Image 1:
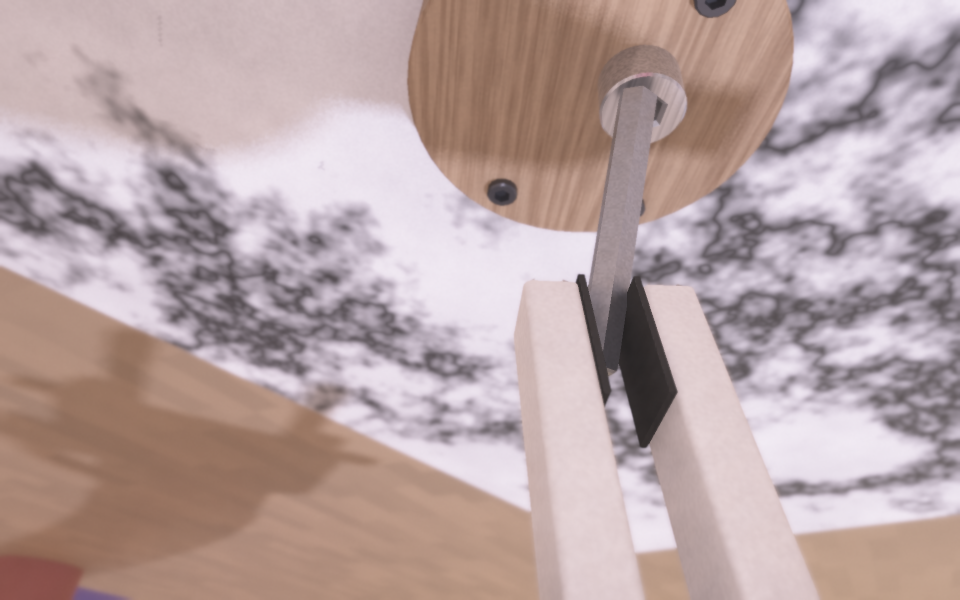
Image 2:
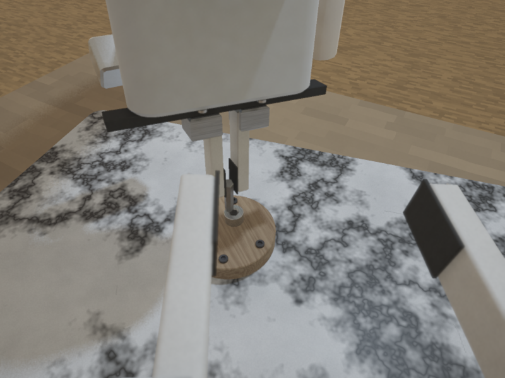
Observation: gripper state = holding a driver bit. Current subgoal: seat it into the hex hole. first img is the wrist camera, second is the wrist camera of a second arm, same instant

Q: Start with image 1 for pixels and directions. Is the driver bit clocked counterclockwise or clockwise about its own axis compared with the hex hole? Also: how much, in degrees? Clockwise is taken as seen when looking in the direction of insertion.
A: 0°

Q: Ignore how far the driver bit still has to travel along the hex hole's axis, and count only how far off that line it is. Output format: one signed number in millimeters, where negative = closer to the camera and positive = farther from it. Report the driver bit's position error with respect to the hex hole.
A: -4

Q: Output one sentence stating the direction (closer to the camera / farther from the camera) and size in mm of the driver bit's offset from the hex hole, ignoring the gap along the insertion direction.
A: The driver bit is 4 mm closer to the camera.

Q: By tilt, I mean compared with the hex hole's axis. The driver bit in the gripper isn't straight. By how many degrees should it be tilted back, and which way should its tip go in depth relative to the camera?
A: 17°, tip away from the camera
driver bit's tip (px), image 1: (638, 95)
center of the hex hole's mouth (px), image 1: (642, 112)
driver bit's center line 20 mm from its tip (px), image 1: (621, 203)
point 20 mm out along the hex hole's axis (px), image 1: (653, 192)
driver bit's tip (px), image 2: (229, 208)
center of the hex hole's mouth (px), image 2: (233, 211)
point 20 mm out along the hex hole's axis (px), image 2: (232, 193)
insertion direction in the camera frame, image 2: [0.01, 0.70, 0.71]
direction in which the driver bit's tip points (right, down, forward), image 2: [-0.05, 0.39, 0.92]
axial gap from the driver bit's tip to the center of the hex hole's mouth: 1 mm
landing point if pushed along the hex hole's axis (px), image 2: (229, 209)
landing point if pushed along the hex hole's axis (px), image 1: (637, 91)
